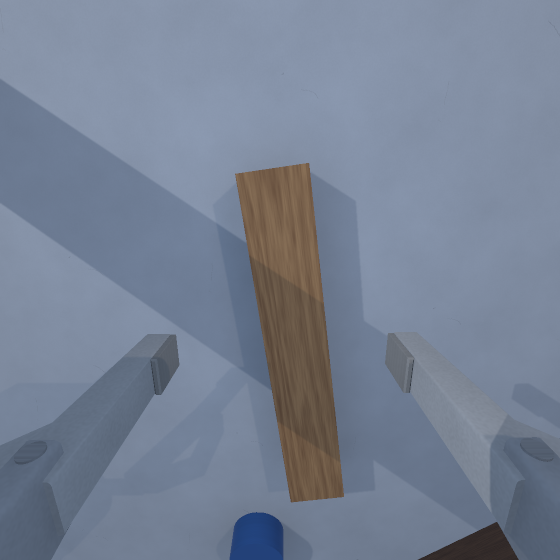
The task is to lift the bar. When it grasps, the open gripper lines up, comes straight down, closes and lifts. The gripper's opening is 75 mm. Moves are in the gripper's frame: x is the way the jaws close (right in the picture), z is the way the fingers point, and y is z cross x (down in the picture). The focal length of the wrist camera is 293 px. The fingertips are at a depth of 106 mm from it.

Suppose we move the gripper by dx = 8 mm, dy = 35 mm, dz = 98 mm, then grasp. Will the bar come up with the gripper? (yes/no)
yes
